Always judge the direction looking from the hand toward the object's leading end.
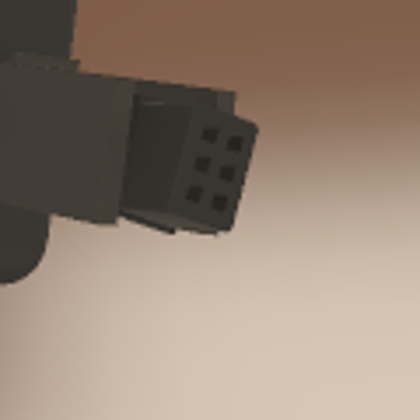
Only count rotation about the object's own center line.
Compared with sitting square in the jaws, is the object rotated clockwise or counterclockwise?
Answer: Counterclockwise
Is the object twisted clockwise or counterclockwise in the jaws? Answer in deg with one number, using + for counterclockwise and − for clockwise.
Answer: 12.1
